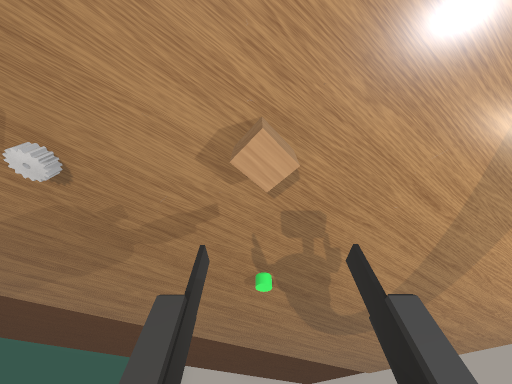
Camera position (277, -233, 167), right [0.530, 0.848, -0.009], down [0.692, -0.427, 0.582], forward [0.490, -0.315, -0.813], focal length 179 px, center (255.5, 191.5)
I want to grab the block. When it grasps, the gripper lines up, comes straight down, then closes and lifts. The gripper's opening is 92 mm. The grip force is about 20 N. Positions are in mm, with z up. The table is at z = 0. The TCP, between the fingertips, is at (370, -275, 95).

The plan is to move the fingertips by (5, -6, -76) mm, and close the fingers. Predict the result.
The fingers miss it, and close on air.

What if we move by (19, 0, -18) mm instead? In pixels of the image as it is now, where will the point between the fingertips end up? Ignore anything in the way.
(286, 245)

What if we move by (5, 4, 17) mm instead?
(291, 279)

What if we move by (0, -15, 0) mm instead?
(257, 259)

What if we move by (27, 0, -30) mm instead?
(289, 238)
